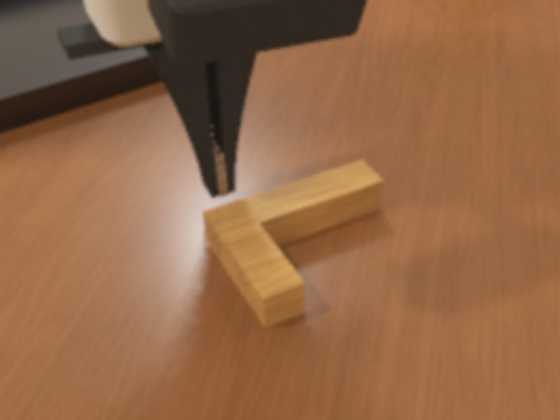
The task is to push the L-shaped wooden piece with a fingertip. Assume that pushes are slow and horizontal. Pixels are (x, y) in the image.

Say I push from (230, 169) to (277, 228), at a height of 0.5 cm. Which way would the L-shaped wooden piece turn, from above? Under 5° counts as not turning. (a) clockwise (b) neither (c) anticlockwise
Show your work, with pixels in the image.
In the image, it goes mostly down.
The center of mass is at (285, 229). Projected to the push's height, it's at (285, 236).
The push's line passes through the center of mass.
Pushing down, through the center of mass, slides it with almost no turn.
Answer: b
